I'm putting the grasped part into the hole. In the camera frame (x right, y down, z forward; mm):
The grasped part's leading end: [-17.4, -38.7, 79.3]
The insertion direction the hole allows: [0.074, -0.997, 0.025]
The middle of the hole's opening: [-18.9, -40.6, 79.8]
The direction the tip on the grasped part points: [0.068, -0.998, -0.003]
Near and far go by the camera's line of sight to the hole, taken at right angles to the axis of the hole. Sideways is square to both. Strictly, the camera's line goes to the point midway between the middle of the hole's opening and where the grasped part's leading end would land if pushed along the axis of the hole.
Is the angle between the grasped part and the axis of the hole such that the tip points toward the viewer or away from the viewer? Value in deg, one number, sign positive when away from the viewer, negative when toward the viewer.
-1
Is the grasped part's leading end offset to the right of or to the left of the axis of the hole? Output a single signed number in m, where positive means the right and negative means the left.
+0.0014
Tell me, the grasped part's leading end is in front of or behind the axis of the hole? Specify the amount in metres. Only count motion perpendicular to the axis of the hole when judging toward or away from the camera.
In front, 0.0008 m
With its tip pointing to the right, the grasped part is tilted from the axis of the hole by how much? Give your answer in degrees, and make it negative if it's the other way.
-1
